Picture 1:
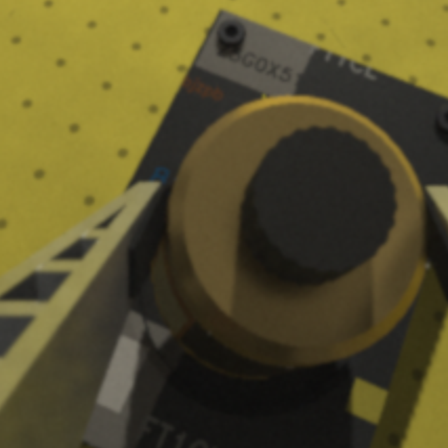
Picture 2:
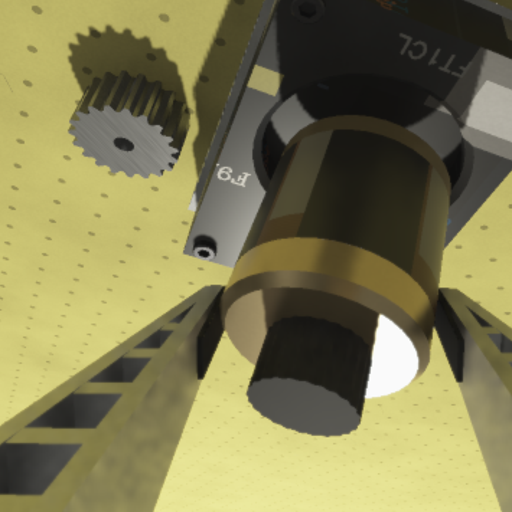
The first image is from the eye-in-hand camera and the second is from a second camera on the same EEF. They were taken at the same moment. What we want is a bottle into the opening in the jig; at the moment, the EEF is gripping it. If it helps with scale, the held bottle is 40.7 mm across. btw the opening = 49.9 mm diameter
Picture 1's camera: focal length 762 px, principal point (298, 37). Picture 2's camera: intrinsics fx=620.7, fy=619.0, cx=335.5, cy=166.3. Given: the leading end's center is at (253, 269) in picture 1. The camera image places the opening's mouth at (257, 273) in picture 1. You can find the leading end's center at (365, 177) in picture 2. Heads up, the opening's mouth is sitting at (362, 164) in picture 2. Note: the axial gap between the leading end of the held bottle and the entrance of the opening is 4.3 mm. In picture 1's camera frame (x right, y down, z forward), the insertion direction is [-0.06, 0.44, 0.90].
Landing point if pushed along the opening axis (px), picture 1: (253, 273)
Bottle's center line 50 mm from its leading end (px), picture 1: (312, 210)
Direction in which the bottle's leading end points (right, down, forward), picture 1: [-0.22, 0.44, 0.87]
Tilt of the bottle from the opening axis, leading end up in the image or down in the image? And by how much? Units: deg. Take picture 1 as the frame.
Down, 0.6°
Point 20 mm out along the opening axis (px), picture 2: (359, 226)
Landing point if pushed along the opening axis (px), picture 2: (365, 165)
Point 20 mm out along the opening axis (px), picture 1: (259, 256)
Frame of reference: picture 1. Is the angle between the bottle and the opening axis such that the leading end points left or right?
Left
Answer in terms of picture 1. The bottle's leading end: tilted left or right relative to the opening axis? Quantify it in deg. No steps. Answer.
Left, 9.5°
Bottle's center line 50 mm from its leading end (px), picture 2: (314, 365)
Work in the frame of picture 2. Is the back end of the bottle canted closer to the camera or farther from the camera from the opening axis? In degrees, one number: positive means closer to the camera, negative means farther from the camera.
-0.5
